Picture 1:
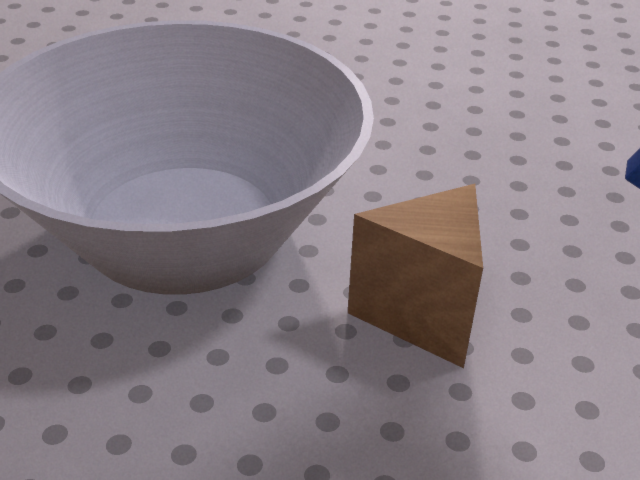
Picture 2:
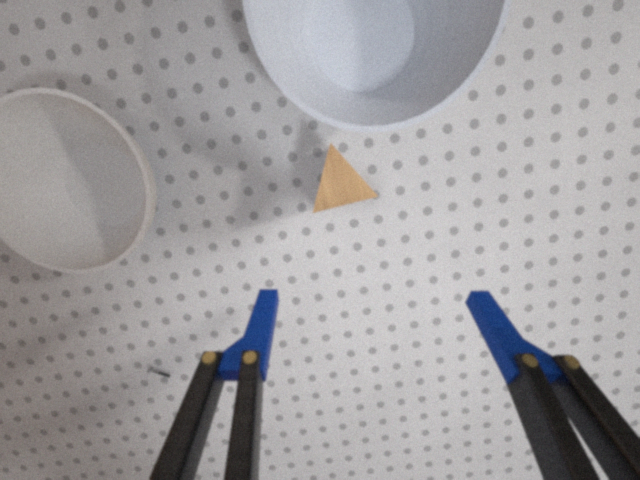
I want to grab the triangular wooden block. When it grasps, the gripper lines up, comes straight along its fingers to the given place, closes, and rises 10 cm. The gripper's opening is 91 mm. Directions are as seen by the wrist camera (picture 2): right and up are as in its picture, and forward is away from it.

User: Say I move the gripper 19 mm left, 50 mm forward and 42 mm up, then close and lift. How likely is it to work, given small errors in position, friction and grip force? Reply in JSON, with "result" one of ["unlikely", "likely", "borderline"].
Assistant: {"result": "borderline"}

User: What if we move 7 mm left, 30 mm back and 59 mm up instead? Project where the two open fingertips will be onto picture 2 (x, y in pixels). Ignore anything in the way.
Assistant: [248, 153] and [493, 153]

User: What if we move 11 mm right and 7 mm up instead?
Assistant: [301, 280] and [490, 281]

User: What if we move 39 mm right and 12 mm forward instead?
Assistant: [356, 290] and [529, 292]

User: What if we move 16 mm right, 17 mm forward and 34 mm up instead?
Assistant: [313, 226] and [480, 226]

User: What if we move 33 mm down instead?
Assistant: [278, 363] and [467, 365]

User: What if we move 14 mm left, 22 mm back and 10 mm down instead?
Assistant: [236, 330] and [463, 332]

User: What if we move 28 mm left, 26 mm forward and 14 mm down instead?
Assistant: [236, 311] and [394, 312]

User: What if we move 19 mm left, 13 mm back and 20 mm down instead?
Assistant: [230, 346] and [439, 349]
